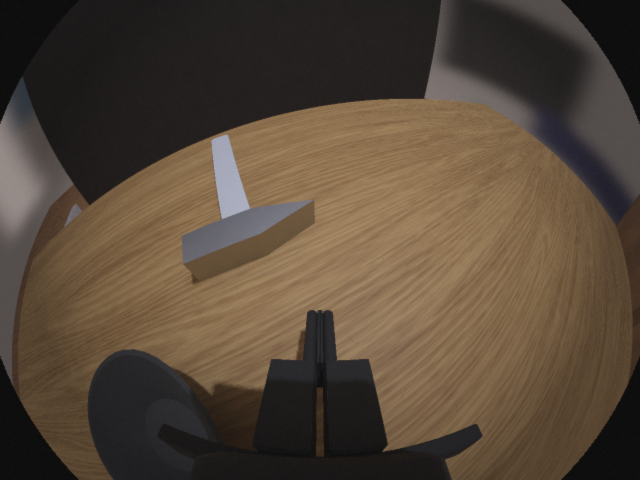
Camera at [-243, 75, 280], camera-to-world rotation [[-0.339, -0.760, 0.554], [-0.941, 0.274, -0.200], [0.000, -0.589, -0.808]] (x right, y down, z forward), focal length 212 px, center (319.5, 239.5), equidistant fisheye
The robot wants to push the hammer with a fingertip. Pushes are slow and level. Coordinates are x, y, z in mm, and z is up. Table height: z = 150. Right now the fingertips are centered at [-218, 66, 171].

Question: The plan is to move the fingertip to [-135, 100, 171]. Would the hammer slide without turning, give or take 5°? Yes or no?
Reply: Yes

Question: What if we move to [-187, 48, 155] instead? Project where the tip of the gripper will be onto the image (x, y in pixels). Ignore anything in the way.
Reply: [329, 276]

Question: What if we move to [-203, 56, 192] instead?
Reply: [329, 274]
